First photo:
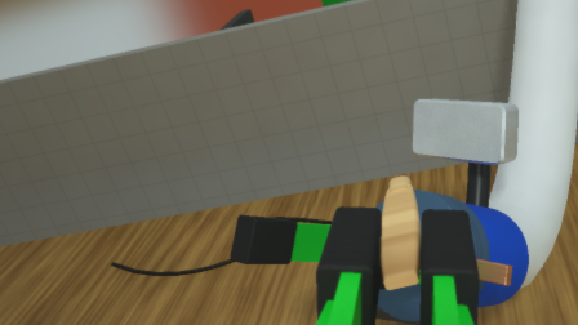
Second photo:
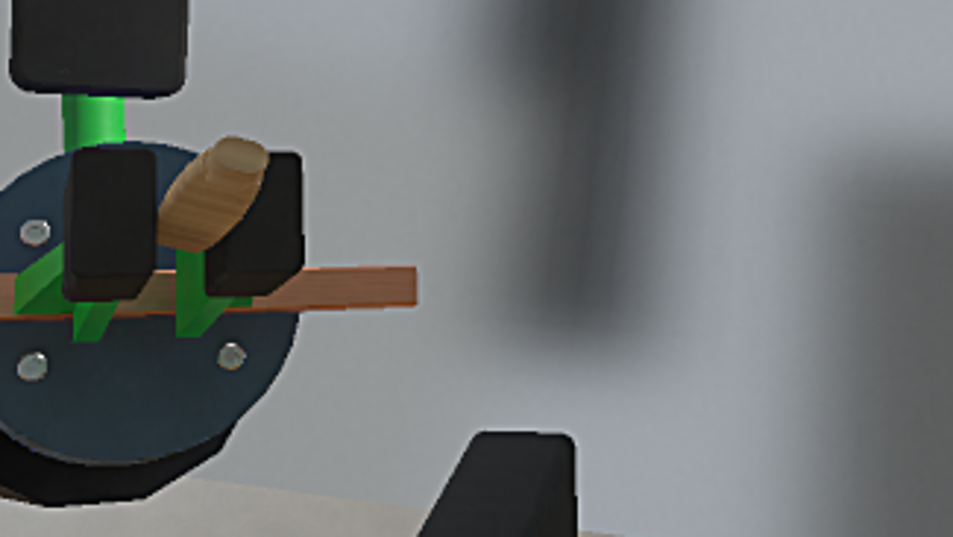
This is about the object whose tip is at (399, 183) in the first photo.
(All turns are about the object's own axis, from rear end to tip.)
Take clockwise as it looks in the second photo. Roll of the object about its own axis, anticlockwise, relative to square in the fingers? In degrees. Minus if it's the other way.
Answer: -15
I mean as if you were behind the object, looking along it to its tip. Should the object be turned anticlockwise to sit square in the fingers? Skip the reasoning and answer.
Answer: No
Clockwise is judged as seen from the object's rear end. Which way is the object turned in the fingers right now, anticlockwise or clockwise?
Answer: Anticlockwise
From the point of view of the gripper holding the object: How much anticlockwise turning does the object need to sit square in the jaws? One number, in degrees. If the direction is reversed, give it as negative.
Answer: -15
